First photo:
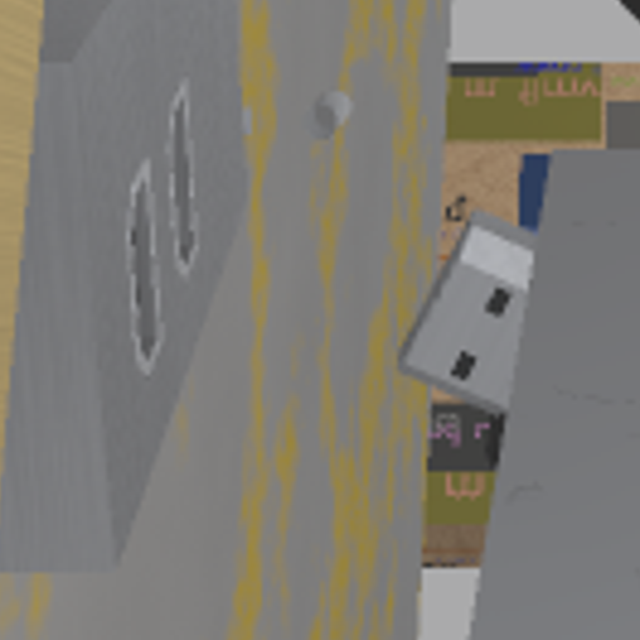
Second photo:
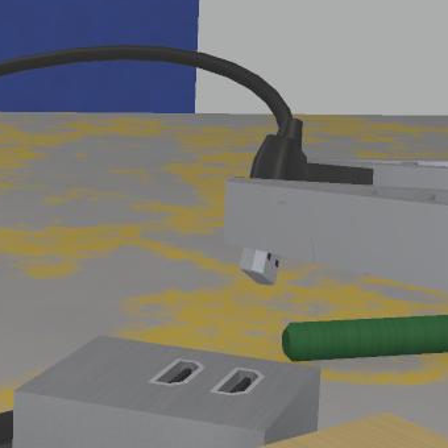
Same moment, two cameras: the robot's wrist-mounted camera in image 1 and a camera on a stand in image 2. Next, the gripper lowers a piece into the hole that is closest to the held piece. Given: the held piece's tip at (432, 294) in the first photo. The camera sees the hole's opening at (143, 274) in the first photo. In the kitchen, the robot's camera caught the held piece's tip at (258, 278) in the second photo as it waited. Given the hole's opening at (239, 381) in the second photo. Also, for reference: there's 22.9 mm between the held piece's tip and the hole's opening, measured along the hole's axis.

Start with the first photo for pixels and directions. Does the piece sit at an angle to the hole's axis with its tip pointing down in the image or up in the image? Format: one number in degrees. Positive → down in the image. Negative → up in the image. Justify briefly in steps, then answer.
Tip at (432, 294)
10 mm back along its center line: (551, 347)
If it were straight, that would be at (564, 295)
The difference has a component of 53.2 px down in the image
At about 13.72 px/mm, that's 53.2 / 13.72 = 3.9 mm
Its tail end leans asin(3.9 / 10) = 23° that way, so its tip points up in the image
So: -23
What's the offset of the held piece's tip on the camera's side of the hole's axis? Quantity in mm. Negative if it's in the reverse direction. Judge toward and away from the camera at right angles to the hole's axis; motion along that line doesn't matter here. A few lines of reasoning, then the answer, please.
The first photo: tip at (432, 294), hole at (143, 274)
The second photo: tip at (258, 278), hole at (239, 381)
Let g be the gap along the axis, d the offset away from the first photo's camera, and s the offset downward in the first photo
s ≈ 1.4 mm
In the first photo it looks 21.7 mm out along the axis: 0.97 g + 0.23 d = 21.7
In the second photo it looks 2.8 mm across the axis (right is positive): -0.64 d + 0.77 s = 2.8
Solving: g = 23.0 mm, d = -2.7 mm
So: +2.7
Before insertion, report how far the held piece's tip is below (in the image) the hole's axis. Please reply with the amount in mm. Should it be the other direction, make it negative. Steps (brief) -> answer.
Tip at (432, 294), hole at (143, 274)
Gap along the axis ≈ 22.9 mm
Pushed straight in, it lands at (133, 293)
Its miss has a component of 19.0 px down in the image
Scale that way ≈ 13.49 px/mm
Offset = 19.0 / 13.49 = 1.4 mm
So: +1.4
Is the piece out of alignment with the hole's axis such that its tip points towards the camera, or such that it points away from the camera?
towards
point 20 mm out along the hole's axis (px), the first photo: (398, 275)
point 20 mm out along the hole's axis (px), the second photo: (244, 289)
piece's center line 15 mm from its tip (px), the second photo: (273, 209)
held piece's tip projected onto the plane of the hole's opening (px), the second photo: (253, 384)
